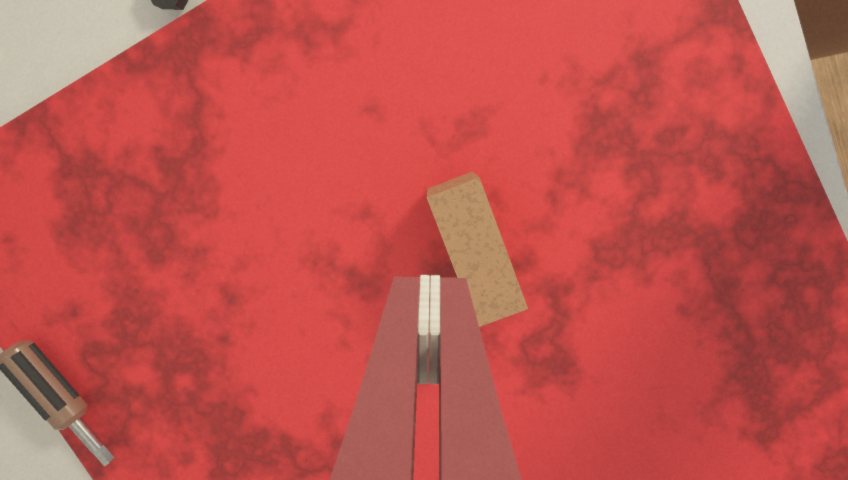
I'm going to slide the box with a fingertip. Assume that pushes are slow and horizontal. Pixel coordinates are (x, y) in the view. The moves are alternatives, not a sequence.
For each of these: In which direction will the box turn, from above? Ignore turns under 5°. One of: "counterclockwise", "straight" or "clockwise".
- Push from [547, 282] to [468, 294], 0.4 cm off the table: clockwise
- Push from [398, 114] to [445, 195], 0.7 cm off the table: straight
